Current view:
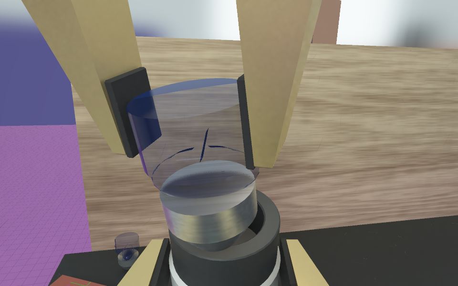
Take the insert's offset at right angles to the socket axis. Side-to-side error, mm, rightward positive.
-2.9 mm

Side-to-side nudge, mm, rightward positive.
2.9 mm

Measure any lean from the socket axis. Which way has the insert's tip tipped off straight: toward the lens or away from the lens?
Toward the lens, by 2°.

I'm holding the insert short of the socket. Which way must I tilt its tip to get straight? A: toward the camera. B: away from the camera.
B

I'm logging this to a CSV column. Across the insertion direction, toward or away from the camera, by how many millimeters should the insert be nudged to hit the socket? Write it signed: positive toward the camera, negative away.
-10.4

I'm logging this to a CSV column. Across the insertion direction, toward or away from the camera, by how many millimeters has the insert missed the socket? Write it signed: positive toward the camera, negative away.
10.4

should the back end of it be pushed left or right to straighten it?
right
